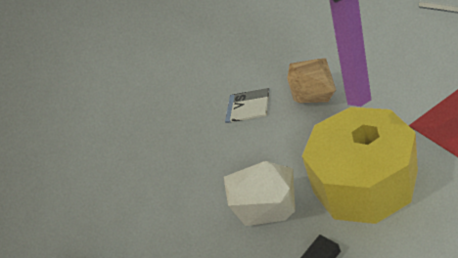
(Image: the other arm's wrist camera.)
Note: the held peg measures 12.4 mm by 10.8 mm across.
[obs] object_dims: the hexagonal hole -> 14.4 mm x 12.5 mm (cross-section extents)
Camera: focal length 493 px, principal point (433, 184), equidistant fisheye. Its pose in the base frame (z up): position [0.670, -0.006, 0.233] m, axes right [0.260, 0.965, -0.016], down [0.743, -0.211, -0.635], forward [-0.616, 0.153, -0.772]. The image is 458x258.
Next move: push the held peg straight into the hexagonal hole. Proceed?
Yes. It's lined up and straight, so guide it straight in.

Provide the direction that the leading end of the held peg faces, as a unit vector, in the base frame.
[0.00, 0.00, -1.00]

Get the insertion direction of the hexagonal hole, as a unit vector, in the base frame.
[0.00, 0.00, -1.00]
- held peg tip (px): (358, 97)
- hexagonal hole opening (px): (365, 134)
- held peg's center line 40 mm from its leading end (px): (346, 21)
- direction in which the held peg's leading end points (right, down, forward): [0.02, 0.63, 0.78]
